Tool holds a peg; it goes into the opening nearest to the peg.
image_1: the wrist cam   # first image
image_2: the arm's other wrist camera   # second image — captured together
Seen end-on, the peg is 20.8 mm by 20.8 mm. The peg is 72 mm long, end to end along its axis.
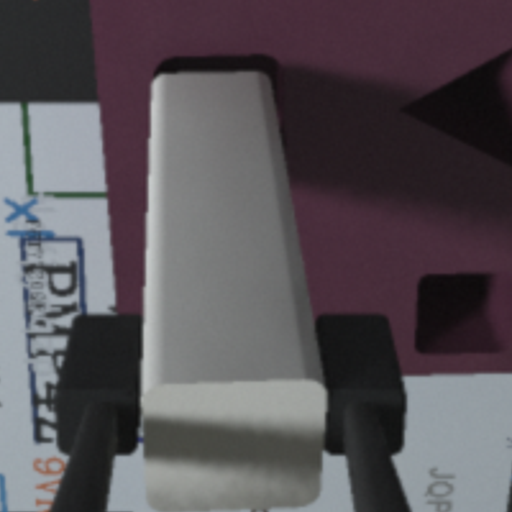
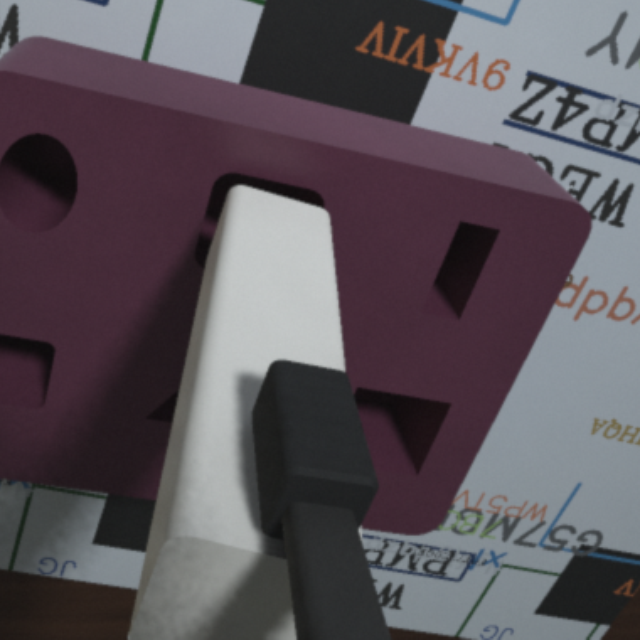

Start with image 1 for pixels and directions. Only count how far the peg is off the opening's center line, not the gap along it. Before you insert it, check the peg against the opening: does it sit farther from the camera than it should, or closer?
Closer

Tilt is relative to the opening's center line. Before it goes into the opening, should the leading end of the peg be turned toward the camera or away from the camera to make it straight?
away

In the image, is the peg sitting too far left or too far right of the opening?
Left

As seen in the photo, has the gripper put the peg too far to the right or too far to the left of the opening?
It has put it too far to the left.

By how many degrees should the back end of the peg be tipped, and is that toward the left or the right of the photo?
3°, toward the left.

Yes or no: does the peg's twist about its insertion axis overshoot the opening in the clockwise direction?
Yes
